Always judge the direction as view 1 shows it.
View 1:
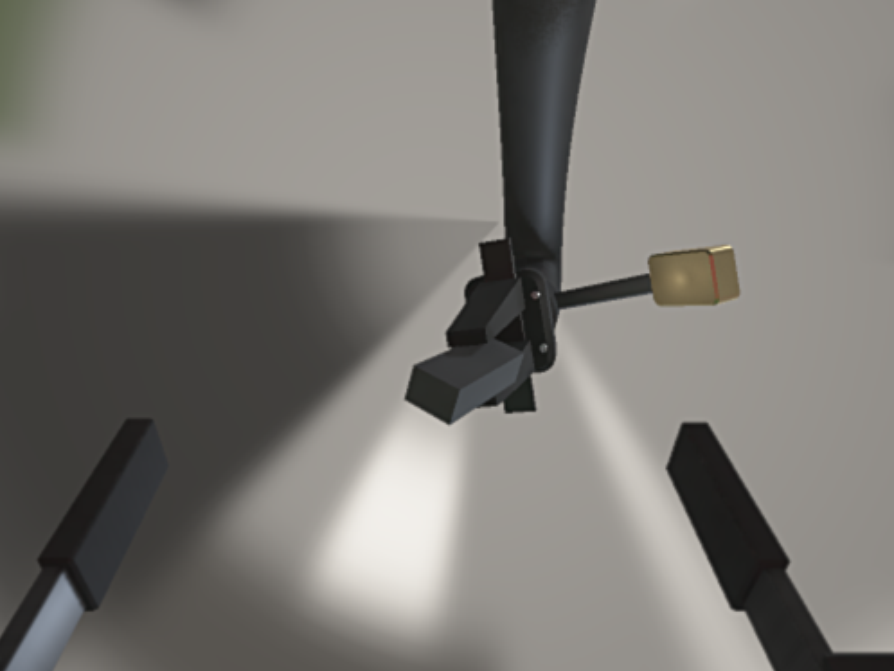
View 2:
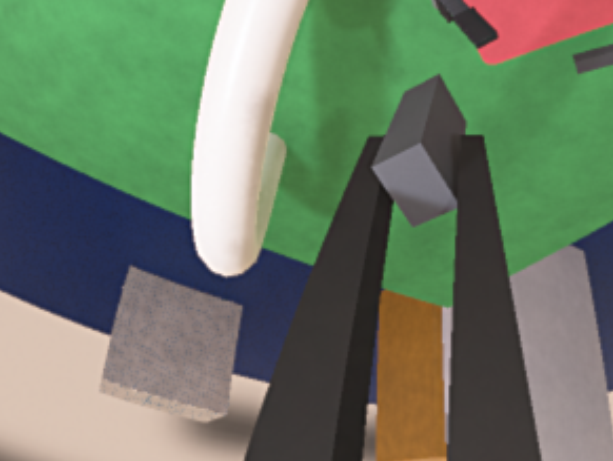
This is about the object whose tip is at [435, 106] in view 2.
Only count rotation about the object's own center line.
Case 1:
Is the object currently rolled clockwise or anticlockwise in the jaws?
Clockwise

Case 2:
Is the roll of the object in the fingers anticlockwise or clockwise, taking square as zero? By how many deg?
27 deg clockwise

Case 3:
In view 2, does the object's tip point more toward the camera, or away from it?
Away
